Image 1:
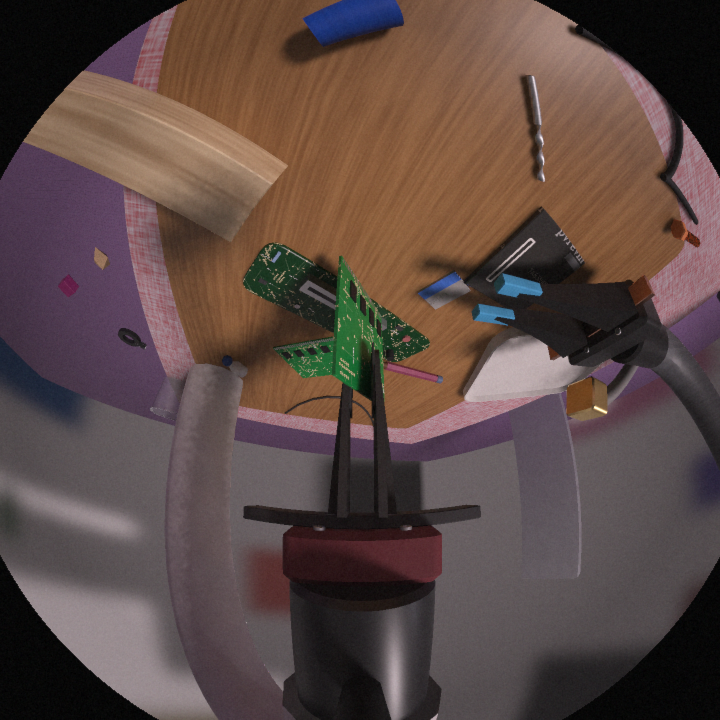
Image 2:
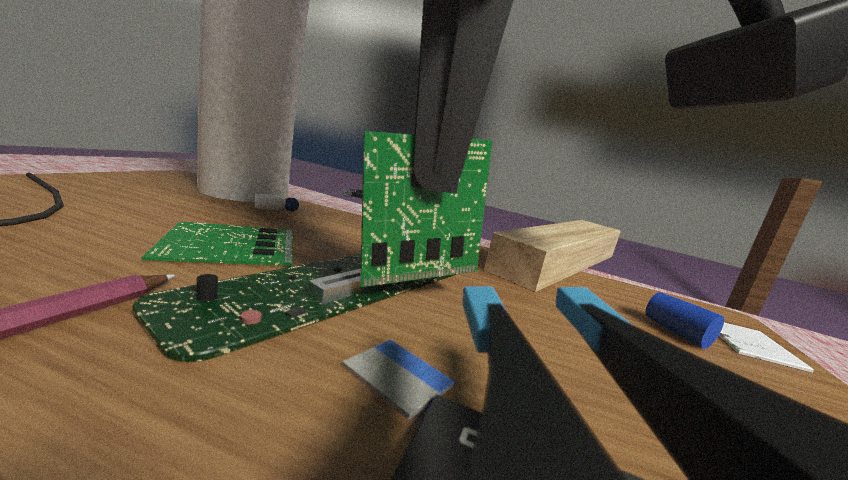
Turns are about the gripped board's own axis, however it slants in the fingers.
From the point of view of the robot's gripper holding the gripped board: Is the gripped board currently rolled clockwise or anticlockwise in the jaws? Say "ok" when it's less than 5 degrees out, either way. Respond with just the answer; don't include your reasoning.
anticlockwise
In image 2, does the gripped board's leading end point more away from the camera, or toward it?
away
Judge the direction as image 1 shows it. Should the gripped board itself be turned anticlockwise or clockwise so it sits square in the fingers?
clockwise
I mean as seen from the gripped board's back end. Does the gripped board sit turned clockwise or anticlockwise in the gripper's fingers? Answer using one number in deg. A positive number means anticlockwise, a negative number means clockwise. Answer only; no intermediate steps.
+23
